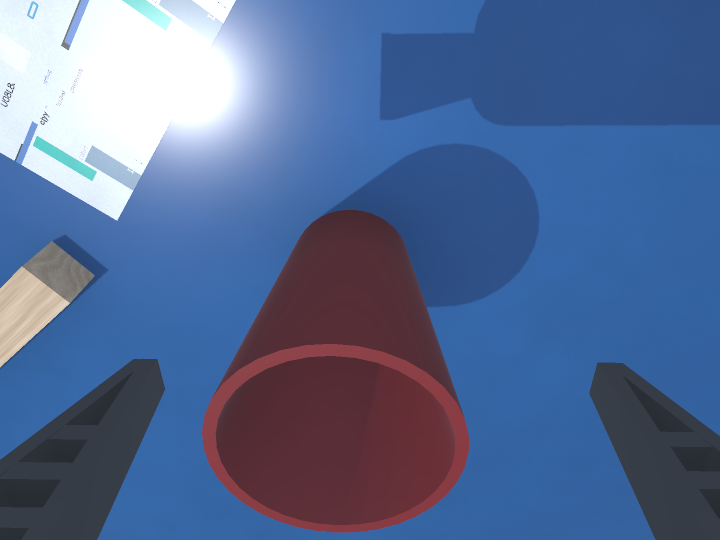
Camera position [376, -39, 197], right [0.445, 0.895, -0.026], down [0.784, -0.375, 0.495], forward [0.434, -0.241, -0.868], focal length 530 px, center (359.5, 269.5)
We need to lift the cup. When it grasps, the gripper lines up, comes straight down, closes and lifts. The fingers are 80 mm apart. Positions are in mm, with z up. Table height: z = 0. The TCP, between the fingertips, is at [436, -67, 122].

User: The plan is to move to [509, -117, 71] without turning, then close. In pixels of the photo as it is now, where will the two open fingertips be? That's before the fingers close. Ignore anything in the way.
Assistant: [225, 470] and [452, 473]

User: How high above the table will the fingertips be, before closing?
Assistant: 71 mm

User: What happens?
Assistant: The fingers miss it, and close on air.
